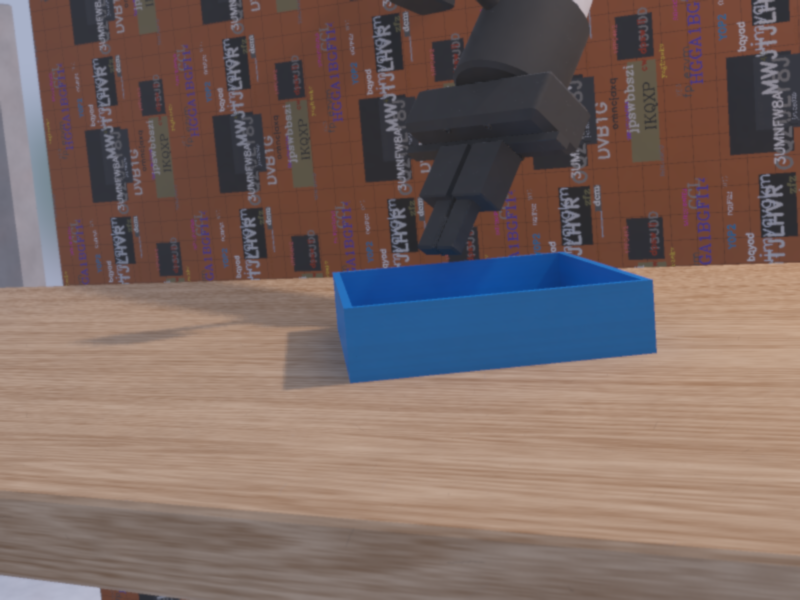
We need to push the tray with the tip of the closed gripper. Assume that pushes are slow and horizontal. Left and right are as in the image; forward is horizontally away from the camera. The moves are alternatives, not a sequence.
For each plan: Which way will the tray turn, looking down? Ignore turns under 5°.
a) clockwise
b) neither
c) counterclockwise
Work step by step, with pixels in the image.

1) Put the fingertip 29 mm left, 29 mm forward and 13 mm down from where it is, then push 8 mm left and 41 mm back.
Center of mass: [474, 320]
Path: [392, 272] to [377, 280]
Looking along the push, its line passes 62 mm right of the center of mass.
Pushing on the right turns it counterclockwise.
Answer: c

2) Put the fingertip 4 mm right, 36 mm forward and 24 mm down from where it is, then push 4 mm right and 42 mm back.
Center of mass: [474, 320]
Path: [445, 285] to [454, 292]
Looking along the push, its line passes 1 mm right of the center of mass.
That leaves almost no lever to turn it.
Answer: b

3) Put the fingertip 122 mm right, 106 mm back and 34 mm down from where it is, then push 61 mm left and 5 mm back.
Center of mass: [474, 320]
Path: [694, 316] to [574, 328]
Looking along the push, its line passes 45 mm left of the center of mass.
Pushing on the left turns it clockwise.
Answer: a

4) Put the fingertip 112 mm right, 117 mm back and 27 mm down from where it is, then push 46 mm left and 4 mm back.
Center of mass: [474, 320]
Path: [679, 306] to [586, 315]
Looking along the push, its line passes 54 mm left of the center of mass.
Pushing on the left turns it clockwise.
Answer: a

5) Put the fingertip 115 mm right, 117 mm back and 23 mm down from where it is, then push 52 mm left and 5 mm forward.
Center of mass: [474, 320]
Path: [685, 299] to [577, 307]
Looking along the push, its line passes 36 mm left of the center of mass.
Pushing on the left turns it clockwise.
Answer: a
